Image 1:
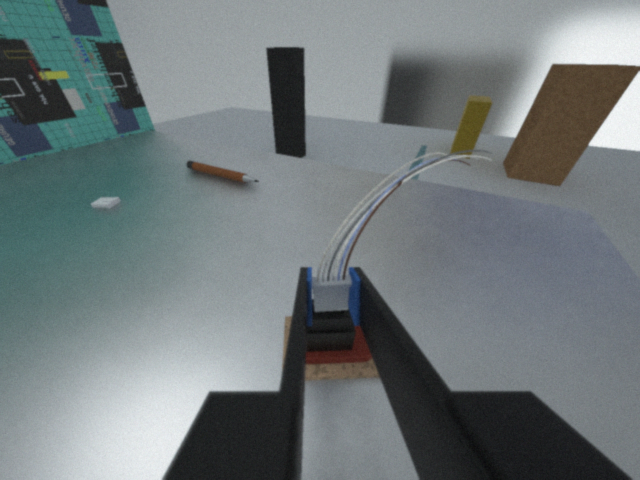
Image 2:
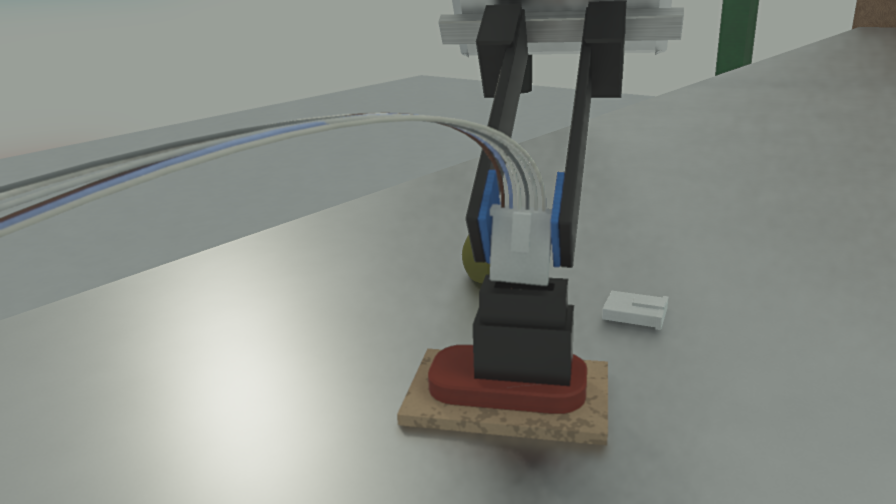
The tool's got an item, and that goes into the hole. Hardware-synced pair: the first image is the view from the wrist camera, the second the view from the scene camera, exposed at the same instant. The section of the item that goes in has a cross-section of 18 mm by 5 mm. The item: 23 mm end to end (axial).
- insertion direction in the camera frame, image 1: [0.00, 0.79, 0.61]
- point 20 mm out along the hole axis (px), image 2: (524, 225)
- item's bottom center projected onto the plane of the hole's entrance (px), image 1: (330, 308)
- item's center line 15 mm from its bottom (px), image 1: (330, 290)
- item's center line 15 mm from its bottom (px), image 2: (521, 235)
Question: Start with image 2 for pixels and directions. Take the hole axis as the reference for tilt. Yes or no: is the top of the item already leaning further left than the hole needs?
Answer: no
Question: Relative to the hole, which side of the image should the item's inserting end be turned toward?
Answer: Right
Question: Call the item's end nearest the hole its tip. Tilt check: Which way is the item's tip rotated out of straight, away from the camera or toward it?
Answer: The tip is rotated 3° toward the camera.
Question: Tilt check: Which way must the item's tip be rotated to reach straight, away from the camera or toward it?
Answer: The tip must be rotated 3° away from the camera.
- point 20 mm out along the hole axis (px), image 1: (329, 284)
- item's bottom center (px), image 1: (330, 307)
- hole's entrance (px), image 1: (327, 308)
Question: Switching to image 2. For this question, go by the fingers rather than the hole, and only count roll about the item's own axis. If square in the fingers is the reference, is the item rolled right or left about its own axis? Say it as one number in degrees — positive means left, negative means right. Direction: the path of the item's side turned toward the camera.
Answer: -2
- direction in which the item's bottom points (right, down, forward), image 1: [0.05, 0.75, 0.65]
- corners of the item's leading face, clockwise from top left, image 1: (314, 304), (346, 302), (347, 310), (314, 312)
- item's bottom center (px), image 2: (519, 280)
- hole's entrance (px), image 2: (524, 285)
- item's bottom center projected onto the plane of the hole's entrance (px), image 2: (519, 284)
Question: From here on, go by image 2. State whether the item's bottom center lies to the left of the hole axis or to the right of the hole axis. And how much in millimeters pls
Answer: left, 1.7 mm
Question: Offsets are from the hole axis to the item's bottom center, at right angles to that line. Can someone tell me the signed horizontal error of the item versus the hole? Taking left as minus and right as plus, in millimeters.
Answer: -1.7 mm
